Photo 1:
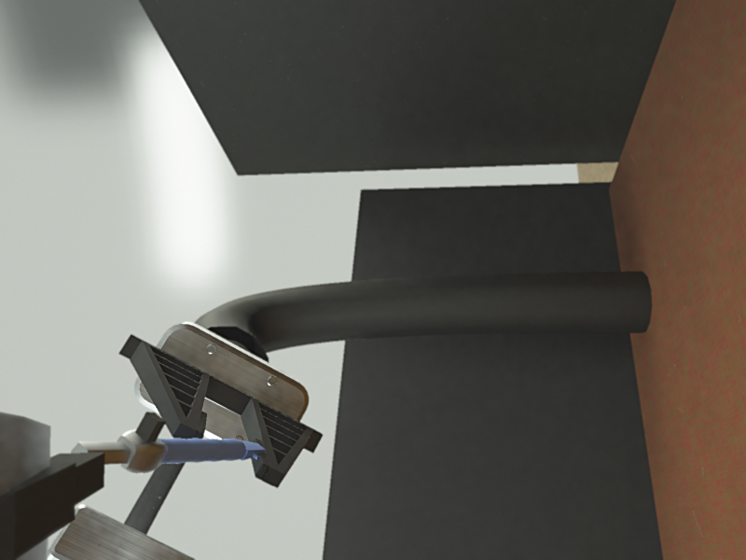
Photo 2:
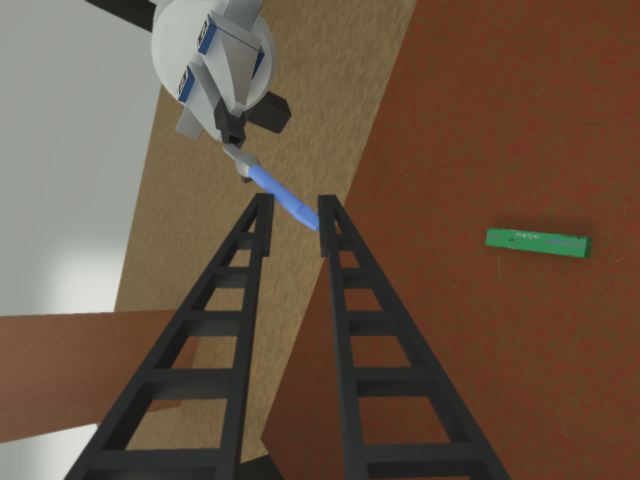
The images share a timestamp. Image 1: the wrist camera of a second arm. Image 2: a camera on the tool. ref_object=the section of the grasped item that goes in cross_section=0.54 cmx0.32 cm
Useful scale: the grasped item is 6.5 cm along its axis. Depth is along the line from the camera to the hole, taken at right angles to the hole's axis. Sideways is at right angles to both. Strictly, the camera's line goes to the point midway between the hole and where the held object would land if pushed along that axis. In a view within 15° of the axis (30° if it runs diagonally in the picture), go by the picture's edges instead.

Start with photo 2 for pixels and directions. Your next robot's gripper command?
Swing the grasped item's tail end 27 deg to the left and 4 deg toward the viewer, pivoting on its tip. Turn it 29 deg clockwise, as seen from its tail end. Move the grasped item 4 mm to the right. Then guide it straight in.
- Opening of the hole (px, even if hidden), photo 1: [81, 470]
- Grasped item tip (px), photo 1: [80, 452]
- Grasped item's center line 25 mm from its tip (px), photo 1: [166, 450]
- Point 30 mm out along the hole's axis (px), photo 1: [141, 439]
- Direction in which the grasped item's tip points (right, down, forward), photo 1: [-0.40, -0.24, -0.88]
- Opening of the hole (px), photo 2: [234, 140]
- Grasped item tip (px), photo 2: [227, 147]
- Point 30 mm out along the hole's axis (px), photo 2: [242, 177]
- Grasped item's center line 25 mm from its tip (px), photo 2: [259, 175]
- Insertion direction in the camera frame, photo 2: [-0.26, -0.71, 0.65]
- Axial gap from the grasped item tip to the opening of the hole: 5 mm
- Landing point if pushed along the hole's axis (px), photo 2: [226, 142]
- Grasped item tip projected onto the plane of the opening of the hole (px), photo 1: [67, 458]
